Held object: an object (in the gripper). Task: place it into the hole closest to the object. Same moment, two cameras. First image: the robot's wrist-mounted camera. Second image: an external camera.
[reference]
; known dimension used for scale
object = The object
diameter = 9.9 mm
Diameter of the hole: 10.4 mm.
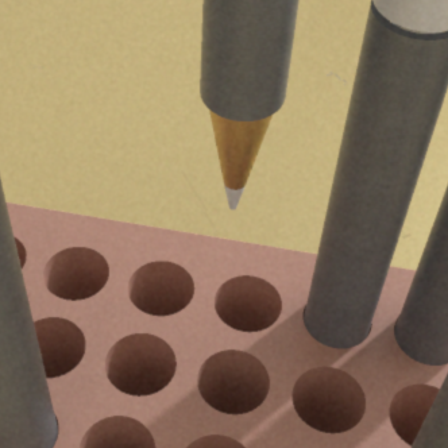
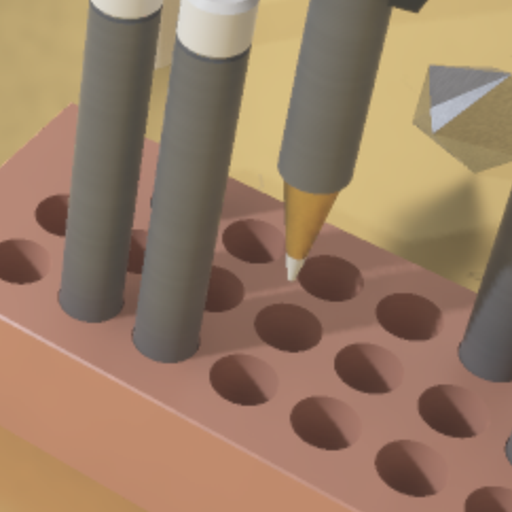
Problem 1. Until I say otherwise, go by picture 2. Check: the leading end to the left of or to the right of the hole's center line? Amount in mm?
3.5 mm right

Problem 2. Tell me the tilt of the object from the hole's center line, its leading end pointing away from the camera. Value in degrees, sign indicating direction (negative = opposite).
0

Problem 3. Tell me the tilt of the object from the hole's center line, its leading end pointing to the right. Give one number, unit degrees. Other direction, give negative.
0
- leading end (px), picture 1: (232, 207)
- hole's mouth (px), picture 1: (248, 303)
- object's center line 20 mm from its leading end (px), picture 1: (242, 95)
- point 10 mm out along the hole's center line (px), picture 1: (252, 264)
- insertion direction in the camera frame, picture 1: [-0.01, 0.64, 0.76]
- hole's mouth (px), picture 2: (244, 379)
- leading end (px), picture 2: (291, 278)
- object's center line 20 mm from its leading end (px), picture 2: (314, 172)
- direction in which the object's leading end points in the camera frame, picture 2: [0.02, 0.73, 0.69]
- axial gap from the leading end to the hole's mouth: 23.0 mm
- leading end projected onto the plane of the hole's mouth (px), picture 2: (267, 387)
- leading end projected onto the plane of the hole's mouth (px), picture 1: (224, 303)
